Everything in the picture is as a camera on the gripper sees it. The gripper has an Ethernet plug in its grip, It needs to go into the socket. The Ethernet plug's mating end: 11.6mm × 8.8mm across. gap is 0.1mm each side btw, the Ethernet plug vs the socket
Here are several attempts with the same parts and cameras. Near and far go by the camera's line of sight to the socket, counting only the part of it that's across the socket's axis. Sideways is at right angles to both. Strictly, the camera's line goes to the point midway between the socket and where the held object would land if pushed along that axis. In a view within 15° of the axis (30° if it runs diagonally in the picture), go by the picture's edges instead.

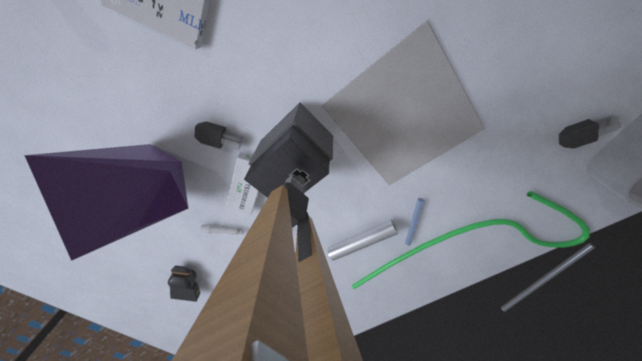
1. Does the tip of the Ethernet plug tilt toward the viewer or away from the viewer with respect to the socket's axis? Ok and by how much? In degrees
3° away
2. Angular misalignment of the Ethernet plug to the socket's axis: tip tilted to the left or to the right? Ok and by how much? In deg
2° right
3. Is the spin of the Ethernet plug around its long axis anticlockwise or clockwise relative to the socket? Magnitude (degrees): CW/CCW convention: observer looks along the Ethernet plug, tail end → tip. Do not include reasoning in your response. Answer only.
2° anticlockwise
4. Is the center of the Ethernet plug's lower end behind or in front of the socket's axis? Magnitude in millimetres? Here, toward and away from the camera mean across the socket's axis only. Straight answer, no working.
3.1 mm in front
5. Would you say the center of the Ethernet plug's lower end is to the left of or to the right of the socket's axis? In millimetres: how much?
1.5 mm left
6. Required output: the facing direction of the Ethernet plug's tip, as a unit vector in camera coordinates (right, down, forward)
[0.04, -0.51, 0.86]
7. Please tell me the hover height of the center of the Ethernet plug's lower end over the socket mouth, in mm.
10.2

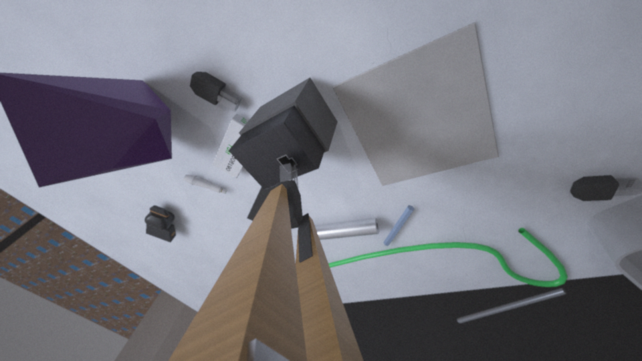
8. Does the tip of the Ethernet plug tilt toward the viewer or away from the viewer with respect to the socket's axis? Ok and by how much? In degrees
2° toward
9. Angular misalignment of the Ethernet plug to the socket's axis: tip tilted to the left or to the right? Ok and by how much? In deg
21° left
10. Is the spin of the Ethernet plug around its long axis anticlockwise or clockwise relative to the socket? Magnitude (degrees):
23° clockwise
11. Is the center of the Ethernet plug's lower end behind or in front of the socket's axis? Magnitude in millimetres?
0.1 mm behind
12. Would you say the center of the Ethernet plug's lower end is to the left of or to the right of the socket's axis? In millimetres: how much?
1.7 mm right
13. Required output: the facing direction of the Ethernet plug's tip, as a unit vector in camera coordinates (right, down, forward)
[-0.13, -0.77, 0.62]
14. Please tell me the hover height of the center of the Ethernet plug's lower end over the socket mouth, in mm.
4.8

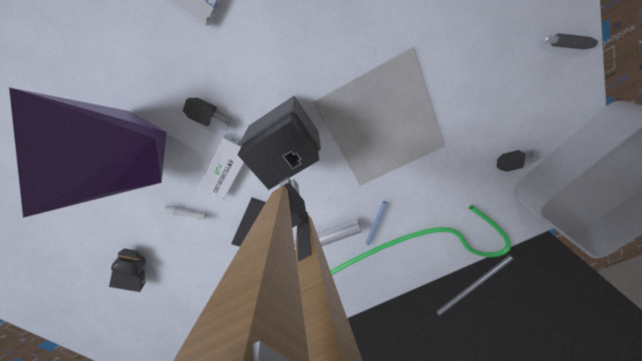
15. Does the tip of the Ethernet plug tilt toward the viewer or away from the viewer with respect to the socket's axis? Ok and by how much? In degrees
5° away
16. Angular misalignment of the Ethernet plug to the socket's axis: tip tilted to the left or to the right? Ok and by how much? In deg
4° left
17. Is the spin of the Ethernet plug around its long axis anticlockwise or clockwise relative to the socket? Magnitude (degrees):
0°
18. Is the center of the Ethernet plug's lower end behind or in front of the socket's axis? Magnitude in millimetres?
3.8 mm behind
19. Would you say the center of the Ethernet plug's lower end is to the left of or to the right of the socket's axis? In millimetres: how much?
0.6 mm left
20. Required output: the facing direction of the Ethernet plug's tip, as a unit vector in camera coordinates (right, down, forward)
[-0.15, -0.42, 0.89]
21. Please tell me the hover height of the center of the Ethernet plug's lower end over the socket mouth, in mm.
29.7

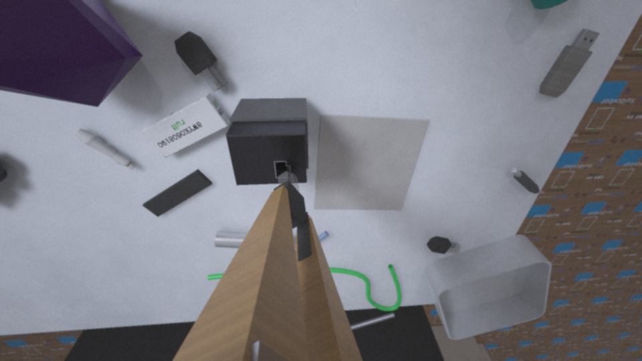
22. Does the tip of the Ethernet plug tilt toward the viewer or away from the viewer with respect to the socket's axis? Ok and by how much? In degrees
0°
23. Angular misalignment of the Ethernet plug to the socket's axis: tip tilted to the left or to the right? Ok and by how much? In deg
4° left
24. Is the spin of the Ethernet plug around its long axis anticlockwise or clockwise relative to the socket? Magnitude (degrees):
32° anticlockwise
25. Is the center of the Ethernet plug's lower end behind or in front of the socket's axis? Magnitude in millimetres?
2.6 mm behind
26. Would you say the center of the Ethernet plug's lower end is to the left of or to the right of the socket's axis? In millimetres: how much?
5.0 mm right
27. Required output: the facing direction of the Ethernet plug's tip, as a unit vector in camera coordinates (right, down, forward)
[-0.15, -0.57, 0.81]
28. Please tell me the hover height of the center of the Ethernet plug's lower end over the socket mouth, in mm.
6.6

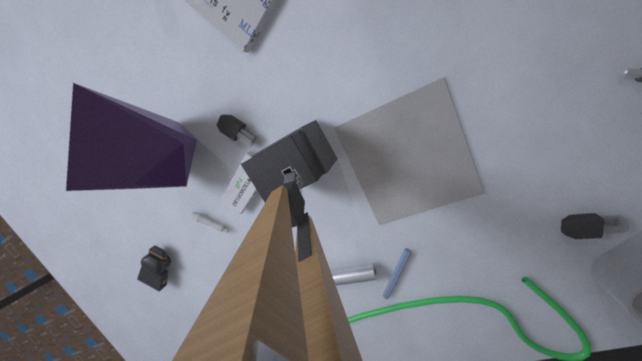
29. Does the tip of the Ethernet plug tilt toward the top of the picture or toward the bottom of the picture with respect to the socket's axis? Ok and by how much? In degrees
14° up
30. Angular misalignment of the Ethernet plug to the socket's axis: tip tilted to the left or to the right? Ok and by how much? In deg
13° left
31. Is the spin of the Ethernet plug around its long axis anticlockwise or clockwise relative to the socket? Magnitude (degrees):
12° clockwise
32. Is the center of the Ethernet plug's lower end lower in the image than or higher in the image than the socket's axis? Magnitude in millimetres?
4.4 mm higher
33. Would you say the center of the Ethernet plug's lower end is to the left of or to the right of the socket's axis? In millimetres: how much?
9.2 mm right
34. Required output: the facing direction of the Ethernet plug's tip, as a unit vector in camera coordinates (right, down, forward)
[-0.01, -0.55, 0.83]
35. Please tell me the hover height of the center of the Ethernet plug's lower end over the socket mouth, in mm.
17.6

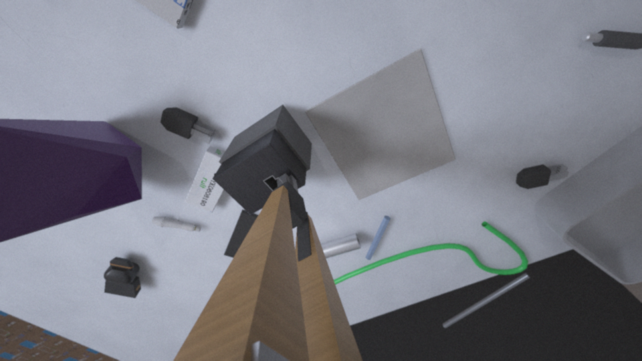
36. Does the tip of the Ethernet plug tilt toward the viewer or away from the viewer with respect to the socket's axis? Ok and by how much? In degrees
5° away
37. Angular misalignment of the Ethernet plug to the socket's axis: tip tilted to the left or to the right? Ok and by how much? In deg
9° left
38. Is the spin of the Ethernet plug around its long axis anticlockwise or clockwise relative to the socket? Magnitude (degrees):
1° clockwise
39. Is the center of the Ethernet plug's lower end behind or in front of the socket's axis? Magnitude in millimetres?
5.2 mm in front
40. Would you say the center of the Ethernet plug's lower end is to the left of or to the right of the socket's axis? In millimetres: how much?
7.5 mm right
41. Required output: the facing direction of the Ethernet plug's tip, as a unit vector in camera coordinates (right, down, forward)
[-0.19, -0.51, 0.84]
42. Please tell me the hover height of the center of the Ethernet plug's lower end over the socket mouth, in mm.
1.2

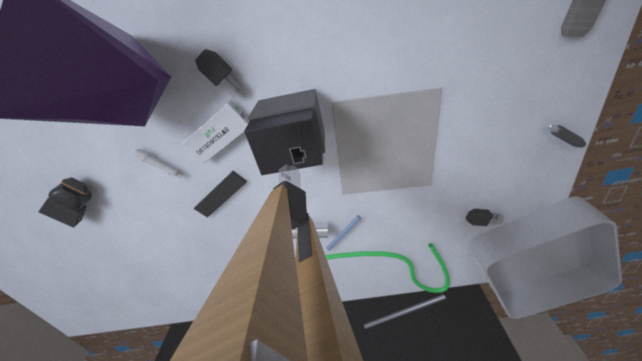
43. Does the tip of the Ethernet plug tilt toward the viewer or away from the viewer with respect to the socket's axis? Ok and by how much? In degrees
15° toward
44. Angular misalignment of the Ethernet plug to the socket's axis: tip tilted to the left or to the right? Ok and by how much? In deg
7° left
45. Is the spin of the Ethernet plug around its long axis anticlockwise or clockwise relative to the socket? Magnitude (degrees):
32° anticlockwise
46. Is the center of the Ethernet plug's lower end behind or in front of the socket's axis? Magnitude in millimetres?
3.0 mm in front
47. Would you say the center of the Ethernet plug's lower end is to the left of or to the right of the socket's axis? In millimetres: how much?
3.0 mm left
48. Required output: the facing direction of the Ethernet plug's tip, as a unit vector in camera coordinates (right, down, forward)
[-0.09, -0.76, 0.64]
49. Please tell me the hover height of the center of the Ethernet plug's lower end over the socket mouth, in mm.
26.5

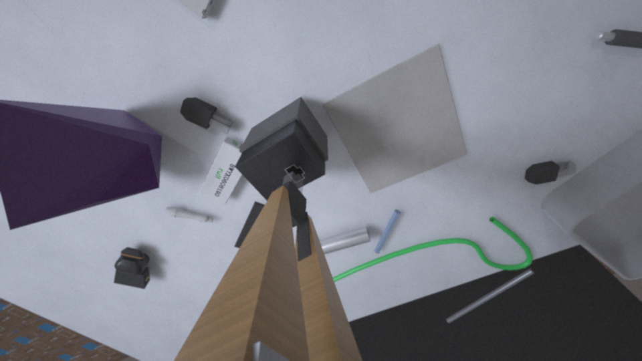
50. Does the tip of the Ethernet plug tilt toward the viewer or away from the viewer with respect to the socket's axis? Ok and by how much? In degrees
0°
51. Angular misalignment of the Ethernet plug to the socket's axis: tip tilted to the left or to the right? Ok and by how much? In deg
0°
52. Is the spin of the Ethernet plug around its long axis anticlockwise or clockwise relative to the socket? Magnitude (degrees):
0°
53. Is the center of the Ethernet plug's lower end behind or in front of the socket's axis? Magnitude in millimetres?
0.0 mm
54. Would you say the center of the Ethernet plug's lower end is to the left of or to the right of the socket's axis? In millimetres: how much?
0.0 mm
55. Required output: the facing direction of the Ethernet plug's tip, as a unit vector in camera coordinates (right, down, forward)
[-0.01, -0.55, 0.83]
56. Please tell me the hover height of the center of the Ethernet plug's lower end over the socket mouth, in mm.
7.4
